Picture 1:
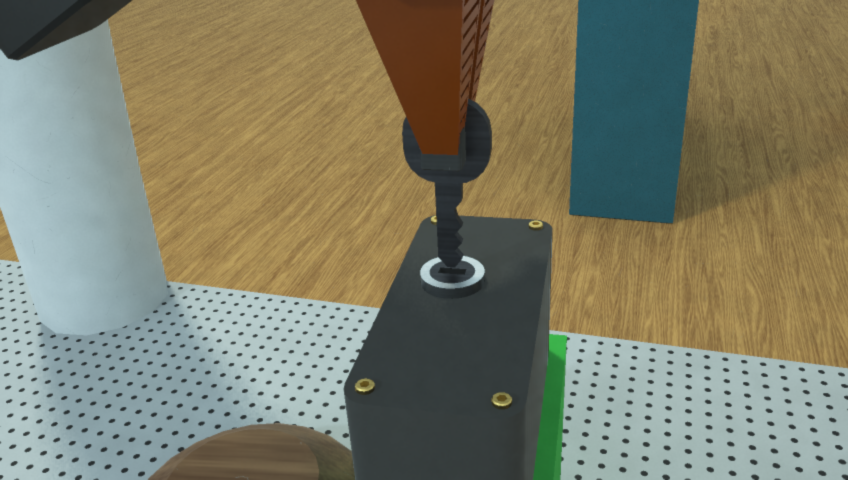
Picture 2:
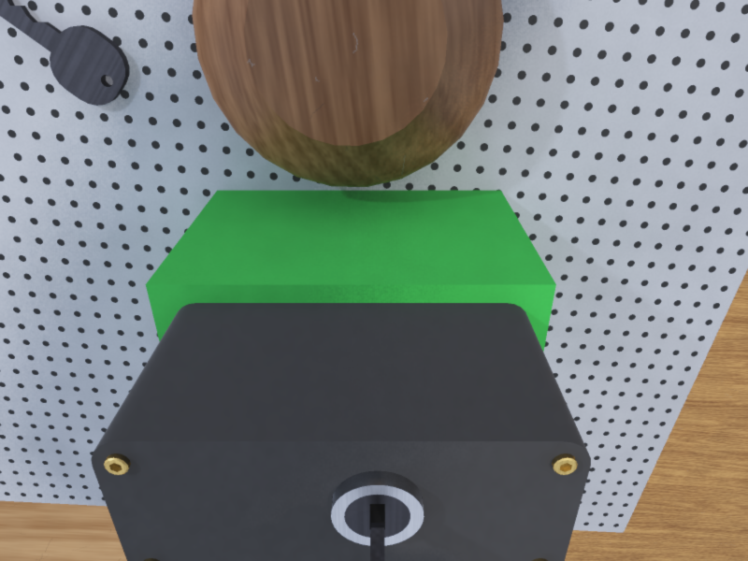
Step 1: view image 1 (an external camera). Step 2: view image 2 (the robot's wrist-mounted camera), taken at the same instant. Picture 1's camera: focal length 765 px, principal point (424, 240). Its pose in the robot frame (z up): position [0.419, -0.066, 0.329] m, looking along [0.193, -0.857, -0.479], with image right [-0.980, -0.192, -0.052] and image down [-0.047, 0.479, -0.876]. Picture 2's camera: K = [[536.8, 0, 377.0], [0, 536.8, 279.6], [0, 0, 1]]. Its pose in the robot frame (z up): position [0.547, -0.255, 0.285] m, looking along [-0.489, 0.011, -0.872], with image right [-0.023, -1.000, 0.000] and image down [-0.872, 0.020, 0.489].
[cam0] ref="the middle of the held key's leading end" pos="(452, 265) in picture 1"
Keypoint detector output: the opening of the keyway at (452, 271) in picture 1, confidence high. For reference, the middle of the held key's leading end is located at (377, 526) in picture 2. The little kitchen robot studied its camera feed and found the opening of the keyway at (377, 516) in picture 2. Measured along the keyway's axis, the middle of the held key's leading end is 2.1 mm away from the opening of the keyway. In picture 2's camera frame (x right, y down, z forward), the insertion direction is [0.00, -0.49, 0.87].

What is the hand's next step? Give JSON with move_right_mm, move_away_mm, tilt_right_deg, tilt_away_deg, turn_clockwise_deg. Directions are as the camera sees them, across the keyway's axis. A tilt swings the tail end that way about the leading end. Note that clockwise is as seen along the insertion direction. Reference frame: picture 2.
{"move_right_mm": 0.0, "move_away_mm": 0.0, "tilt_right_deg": 0, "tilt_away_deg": 0, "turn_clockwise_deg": 0}
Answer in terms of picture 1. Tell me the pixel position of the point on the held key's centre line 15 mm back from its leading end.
(450, 218)
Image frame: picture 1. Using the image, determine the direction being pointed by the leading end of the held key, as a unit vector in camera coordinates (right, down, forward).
[0.05, 0.88, 0.48]
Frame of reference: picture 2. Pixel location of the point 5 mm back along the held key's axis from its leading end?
(377, 549)
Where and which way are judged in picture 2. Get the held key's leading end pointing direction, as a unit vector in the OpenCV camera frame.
[0.00, -0.49, 0.87]
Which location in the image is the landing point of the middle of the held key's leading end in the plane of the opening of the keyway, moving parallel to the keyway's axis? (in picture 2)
(377, 516)
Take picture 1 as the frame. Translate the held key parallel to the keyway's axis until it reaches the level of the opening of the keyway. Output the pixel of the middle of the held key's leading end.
(452, 271)
